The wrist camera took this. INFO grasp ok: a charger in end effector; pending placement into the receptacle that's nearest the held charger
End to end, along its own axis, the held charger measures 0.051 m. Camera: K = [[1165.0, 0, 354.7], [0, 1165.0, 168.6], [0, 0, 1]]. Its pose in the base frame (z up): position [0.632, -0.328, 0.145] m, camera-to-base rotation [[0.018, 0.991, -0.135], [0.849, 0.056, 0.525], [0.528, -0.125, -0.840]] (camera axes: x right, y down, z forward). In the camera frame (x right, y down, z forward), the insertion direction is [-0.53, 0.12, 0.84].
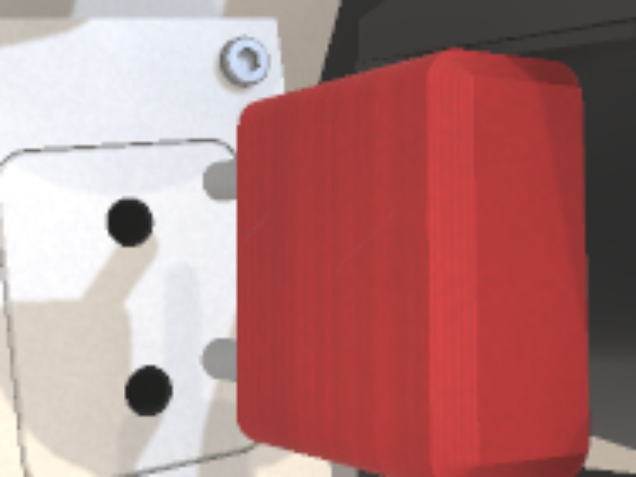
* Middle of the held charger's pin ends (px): [218, 269]
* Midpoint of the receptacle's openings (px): [139, 306]
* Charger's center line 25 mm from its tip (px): [340, 268]
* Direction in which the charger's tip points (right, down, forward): [-0.54, 0.07, 0.84]
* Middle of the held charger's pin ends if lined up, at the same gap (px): [173, 303]
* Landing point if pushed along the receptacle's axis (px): [182, 273]
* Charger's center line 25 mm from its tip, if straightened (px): [337, 254]
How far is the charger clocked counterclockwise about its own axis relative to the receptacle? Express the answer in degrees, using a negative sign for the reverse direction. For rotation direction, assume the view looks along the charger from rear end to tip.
-6.3
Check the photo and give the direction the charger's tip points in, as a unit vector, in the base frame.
[-0.05, -0.01, -1.00]
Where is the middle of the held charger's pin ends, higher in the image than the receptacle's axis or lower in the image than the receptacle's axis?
Higher
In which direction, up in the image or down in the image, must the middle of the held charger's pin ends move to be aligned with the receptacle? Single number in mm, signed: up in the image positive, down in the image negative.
-3.2
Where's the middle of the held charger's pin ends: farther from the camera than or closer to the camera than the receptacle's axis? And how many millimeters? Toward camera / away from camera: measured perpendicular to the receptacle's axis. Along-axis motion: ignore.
5.5 mm farther
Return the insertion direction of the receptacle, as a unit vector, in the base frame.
[0.00, 0.00, -1.00]
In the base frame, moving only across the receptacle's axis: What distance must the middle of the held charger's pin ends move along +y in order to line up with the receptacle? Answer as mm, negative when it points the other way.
-5.2
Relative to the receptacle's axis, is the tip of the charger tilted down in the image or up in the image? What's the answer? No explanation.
Up
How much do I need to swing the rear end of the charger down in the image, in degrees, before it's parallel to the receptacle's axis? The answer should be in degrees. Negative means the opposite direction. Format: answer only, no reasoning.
-2.9
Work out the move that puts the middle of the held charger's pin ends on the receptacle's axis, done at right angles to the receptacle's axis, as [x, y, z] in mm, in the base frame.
[3.7, -5.2, 0.0]
